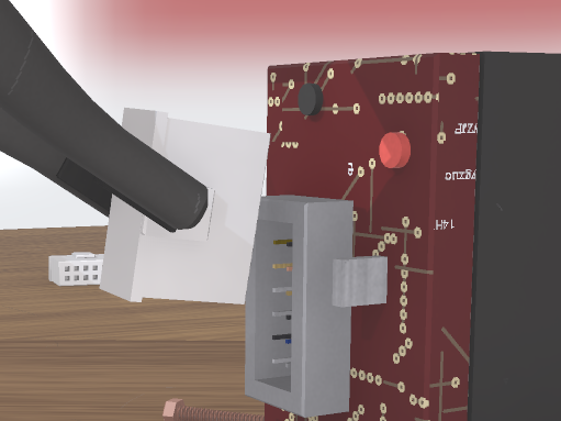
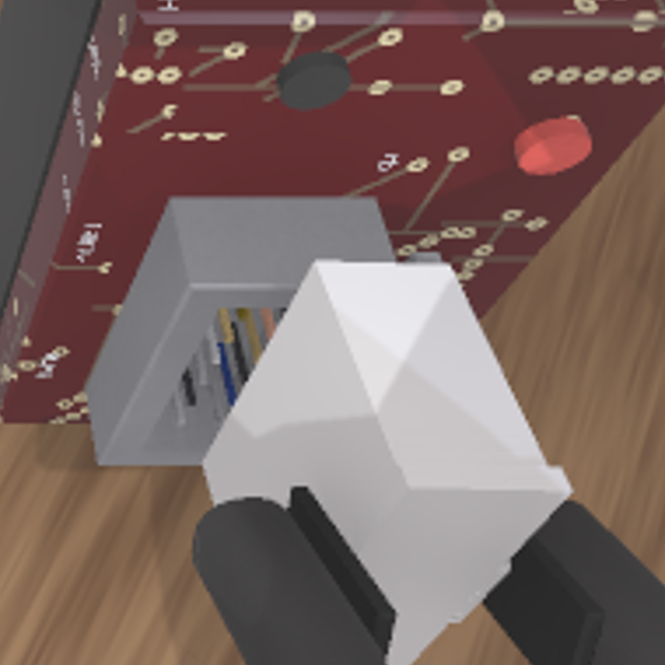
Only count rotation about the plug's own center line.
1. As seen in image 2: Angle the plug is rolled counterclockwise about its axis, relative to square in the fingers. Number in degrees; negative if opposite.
-3
